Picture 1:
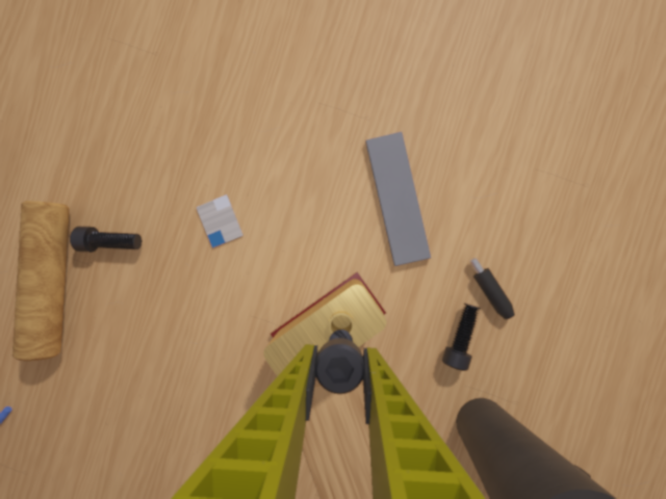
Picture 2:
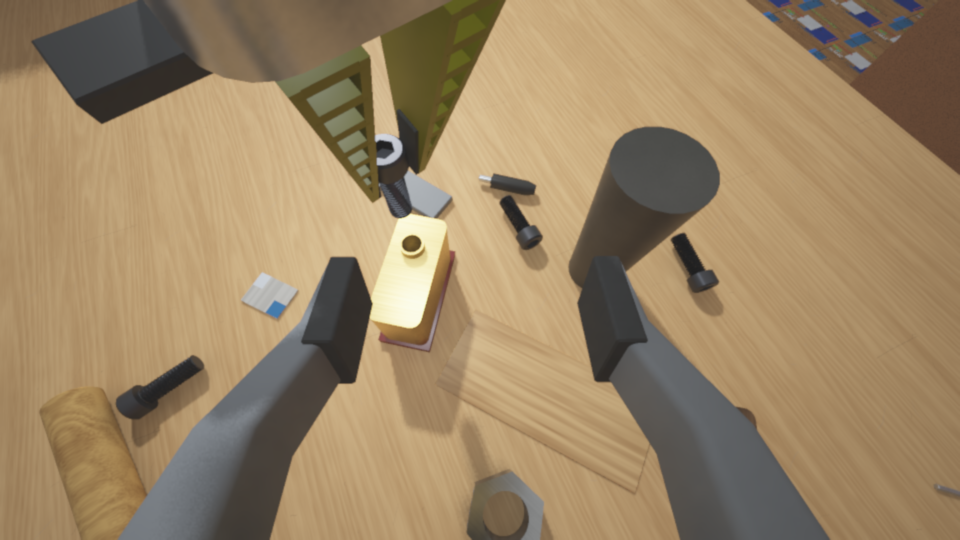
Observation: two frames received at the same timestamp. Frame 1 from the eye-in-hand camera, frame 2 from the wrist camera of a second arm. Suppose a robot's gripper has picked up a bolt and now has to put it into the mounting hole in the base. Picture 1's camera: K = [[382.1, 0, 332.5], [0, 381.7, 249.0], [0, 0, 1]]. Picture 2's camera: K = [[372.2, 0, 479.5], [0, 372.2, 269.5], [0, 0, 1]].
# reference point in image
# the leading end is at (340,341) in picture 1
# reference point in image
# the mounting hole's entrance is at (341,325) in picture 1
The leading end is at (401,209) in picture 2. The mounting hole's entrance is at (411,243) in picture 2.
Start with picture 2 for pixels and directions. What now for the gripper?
It's lined up and straight, so guide it straight in.
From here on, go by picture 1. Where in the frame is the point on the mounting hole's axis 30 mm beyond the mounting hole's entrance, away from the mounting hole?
(340,337)
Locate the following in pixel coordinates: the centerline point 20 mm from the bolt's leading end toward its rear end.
(340,352)
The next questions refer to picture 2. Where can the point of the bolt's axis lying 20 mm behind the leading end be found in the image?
(393,185)
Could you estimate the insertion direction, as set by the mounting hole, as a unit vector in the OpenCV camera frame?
[-0.02, 0.41, 0.91]
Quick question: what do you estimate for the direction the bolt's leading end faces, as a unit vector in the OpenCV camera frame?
[-0.02, 0.41, 0.91]
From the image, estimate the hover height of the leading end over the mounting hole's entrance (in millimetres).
37
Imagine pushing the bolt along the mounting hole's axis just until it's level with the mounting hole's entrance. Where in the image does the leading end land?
(411,243)
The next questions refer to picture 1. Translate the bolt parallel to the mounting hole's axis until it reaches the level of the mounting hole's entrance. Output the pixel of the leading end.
(341,326)
